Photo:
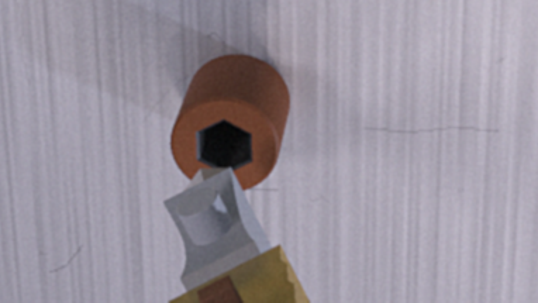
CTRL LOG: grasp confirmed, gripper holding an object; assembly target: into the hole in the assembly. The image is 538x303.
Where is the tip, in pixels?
(211, 189)
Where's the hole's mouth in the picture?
(224, 147)
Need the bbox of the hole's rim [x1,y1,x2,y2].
[198, 122, 250, 171]
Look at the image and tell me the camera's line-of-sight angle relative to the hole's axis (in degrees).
31.6
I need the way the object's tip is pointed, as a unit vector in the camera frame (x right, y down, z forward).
[-0.30, -0.30, 0.90]
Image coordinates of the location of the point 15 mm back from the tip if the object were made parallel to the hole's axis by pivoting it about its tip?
(189, 259)
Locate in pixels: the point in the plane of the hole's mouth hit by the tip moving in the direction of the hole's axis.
(224, 147)
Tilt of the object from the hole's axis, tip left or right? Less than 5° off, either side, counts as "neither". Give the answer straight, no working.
left
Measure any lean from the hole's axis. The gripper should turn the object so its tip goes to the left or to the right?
So the tip goes to the right.
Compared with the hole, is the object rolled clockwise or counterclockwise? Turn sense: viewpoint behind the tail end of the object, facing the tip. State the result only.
counterclockwise
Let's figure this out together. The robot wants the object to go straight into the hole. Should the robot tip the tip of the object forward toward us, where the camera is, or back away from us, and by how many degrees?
Forward toward us, 7.3 degrees.
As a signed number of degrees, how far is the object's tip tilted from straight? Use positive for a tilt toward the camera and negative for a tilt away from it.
-7.3°
